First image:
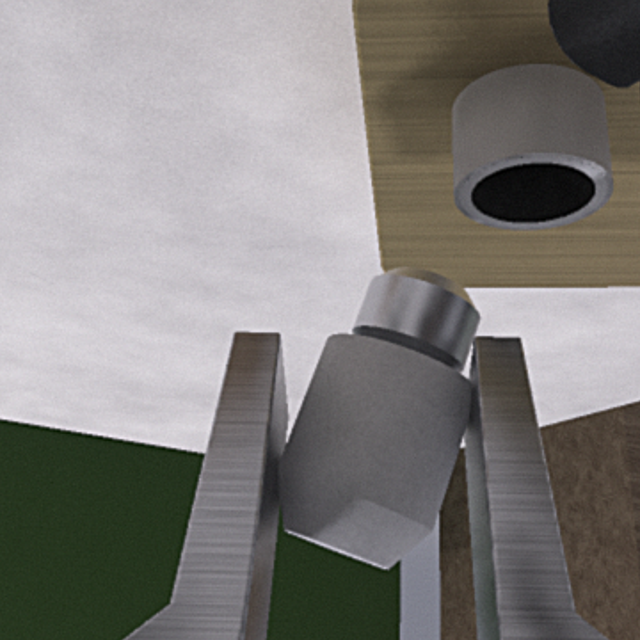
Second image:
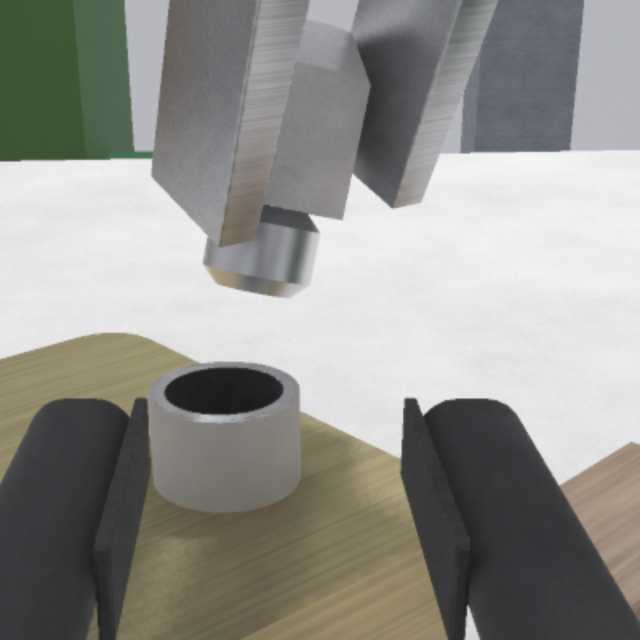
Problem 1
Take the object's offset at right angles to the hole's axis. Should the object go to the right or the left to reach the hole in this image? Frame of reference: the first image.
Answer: The right
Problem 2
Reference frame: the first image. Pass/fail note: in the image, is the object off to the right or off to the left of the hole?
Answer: Off to the left
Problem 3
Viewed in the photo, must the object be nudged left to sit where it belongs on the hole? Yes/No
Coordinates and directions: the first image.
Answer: No
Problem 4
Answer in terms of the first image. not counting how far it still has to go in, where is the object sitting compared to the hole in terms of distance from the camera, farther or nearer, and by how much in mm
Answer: farther, 10 mm
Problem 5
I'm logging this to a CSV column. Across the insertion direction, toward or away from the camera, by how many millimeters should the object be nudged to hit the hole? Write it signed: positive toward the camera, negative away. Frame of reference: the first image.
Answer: 10
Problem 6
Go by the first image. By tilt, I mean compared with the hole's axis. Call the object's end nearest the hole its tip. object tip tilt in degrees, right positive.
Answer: 19.2
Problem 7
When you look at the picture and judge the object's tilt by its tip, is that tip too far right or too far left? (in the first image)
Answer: The tip is too far right.
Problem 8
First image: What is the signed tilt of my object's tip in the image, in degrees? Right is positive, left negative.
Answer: 19.2°
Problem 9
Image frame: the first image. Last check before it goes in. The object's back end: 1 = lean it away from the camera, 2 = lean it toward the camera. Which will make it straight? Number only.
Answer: 2
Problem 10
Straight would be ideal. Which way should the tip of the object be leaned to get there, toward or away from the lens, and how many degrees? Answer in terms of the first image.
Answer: Away from the lens, 2.6°
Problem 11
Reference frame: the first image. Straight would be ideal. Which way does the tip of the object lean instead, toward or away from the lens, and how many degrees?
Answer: Toward the lens, 2.6°
